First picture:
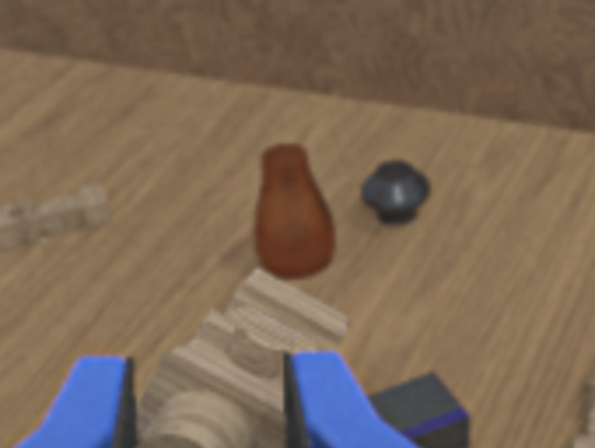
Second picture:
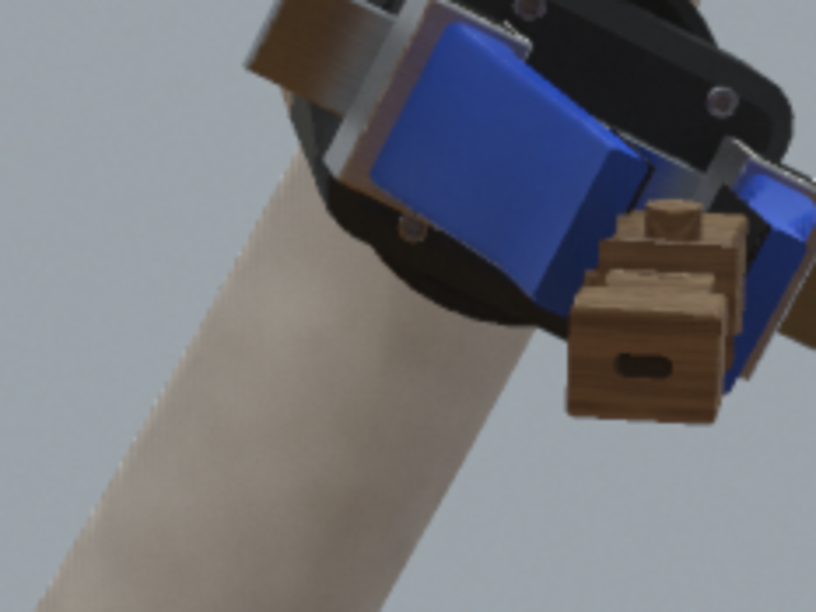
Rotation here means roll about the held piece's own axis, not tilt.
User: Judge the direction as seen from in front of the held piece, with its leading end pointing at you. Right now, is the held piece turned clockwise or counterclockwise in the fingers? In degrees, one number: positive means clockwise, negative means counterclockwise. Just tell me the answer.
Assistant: -27

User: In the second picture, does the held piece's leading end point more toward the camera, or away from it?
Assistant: Toward

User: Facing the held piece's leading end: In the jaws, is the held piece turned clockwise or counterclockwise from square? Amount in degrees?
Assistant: Counterclockwise, 27 degrees

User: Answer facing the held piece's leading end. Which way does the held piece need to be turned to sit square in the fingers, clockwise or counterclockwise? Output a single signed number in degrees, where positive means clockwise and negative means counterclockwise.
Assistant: 27

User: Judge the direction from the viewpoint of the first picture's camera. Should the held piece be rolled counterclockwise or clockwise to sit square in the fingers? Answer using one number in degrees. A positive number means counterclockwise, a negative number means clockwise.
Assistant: 27

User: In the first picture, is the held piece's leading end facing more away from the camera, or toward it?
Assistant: Away
